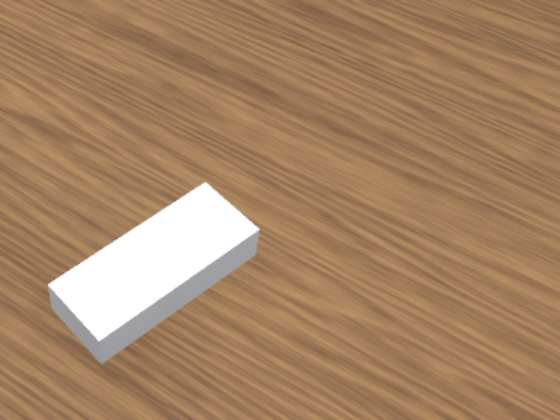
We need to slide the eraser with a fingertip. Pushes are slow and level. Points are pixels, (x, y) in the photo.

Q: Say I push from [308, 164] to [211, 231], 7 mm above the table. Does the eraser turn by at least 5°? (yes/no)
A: no
